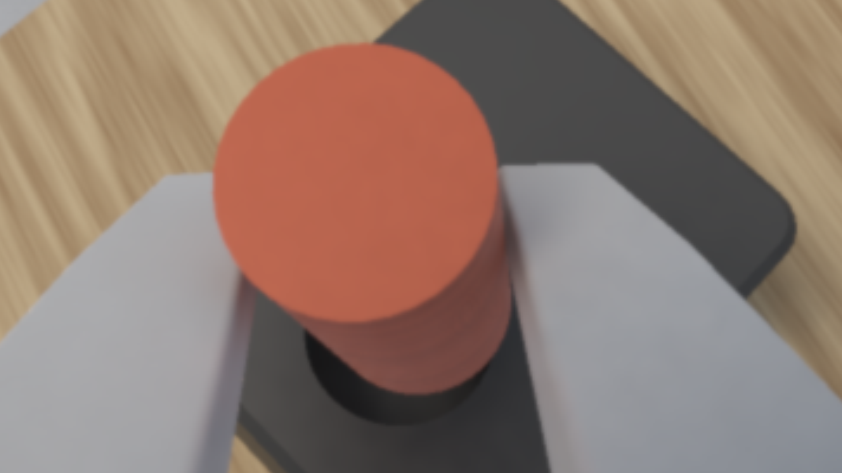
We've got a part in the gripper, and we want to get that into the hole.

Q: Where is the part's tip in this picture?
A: (417,299)
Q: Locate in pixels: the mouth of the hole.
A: (399,329)
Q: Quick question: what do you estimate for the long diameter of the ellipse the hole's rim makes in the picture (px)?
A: 191 px
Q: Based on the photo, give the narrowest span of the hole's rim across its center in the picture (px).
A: 186 px
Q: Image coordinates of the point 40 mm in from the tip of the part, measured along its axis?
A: (368,206)
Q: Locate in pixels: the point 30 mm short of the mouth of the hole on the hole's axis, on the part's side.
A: (401,238)
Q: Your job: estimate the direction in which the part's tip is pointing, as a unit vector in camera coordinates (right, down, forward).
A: [0.06, 0.28, 0.96]
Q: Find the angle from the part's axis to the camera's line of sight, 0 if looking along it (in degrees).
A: 10 degrees
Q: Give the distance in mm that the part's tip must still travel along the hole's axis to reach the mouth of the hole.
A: Unclear from nearly end-on: about 2 to 17 mm. A side view would settle it.
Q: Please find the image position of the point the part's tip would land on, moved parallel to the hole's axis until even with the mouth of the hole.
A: (416,320)
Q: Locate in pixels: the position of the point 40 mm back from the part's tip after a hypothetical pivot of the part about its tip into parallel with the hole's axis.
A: (426,144)
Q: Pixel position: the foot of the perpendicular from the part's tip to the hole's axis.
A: (400,309)
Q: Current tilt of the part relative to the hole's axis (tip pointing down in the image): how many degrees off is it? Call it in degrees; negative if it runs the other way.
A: -6
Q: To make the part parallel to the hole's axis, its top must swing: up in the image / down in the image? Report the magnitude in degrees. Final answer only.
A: up, 6 degrees
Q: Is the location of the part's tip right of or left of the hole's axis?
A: right
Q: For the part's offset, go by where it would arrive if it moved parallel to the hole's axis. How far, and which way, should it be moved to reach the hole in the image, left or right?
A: 1.7 mm left
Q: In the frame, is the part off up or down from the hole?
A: up
